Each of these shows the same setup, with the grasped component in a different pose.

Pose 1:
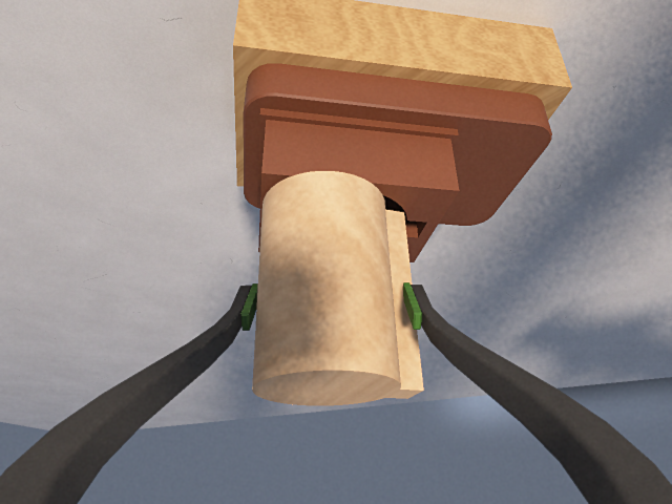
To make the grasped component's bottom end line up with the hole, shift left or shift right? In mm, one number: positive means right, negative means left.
8.8
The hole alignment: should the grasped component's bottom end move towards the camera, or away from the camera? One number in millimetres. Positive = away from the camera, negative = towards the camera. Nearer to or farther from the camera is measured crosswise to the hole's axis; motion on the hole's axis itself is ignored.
11.1
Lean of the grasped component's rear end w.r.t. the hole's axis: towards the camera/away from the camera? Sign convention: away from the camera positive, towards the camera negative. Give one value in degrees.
0

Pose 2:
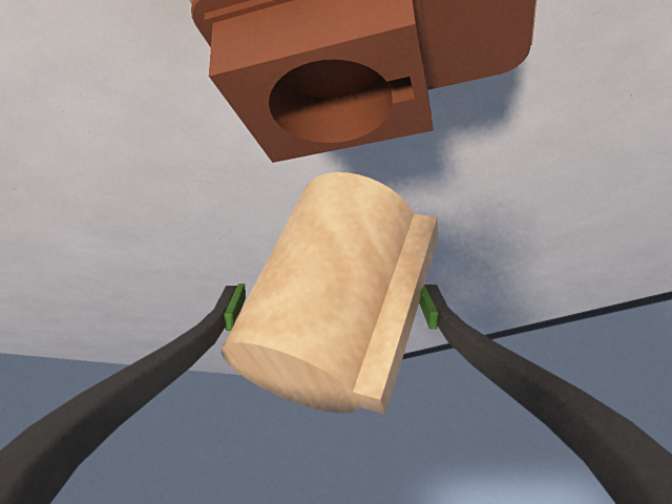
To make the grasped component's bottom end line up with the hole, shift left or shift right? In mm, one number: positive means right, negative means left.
-7.3
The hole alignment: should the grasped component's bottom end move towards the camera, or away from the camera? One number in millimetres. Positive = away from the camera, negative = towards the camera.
-17.3
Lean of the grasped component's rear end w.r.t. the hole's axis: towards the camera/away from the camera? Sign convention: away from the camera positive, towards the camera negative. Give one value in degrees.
-12
